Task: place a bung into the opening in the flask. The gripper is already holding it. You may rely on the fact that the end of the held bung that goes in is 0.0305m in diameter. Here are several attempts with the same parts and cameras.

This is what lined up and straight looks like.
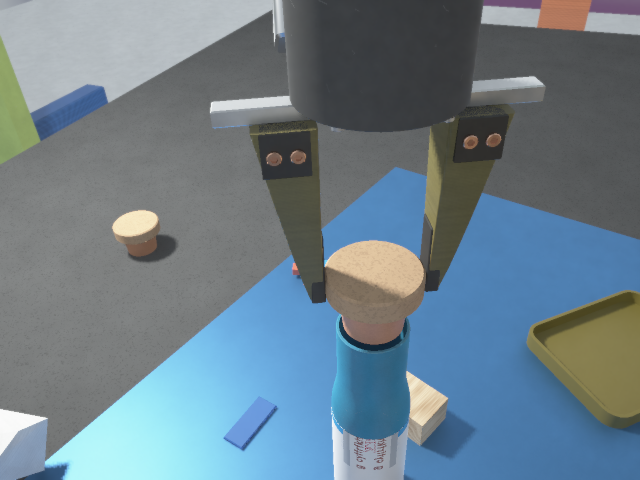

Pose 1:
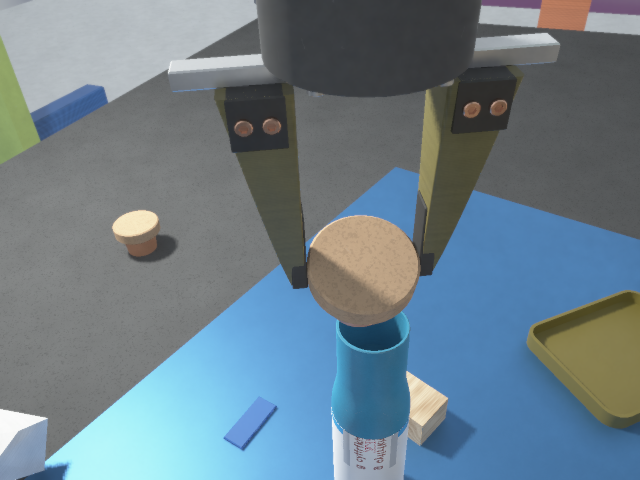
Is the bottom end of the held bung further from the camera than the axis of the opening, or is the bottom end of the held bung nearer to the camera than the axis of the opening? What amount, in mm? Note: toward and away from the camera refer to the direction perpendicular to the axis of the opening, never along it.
nearer, 6 mm
